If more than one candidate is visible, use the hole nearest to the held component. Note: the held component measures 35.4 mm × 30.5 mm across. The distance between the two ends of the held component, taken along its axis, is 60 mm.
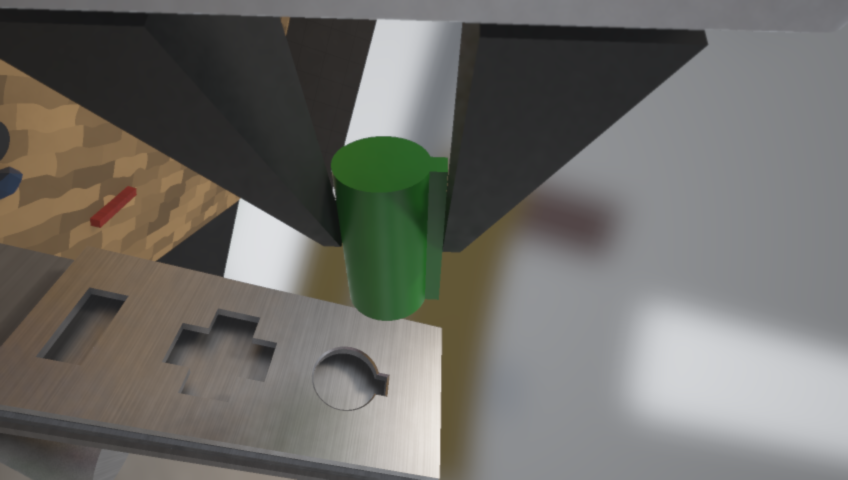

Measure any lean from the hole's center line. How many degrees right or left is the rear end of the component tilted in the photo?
16.8° left.

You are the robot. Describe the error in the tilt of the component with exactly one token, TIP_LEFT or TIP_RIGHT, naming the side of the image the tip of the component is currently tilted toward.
TIP_RIGHT

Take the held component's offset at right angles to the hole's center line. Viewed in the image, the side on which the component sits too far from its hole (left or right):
Right

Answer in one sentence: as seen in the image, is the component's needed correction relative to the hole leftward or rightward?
Its needed correction is leftward.

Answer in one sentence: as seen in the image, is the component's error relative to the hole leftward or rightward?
Its error is rightward.
